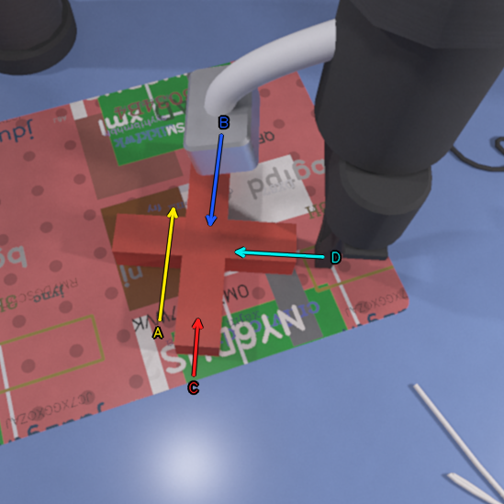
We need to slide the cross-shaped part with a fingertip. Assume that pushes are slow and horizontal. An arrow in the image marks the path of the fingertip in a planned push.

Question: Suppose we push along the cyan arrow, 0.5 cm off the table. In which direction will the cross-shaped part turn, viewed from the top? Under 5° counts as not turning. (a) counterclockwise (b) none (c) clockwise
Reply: b
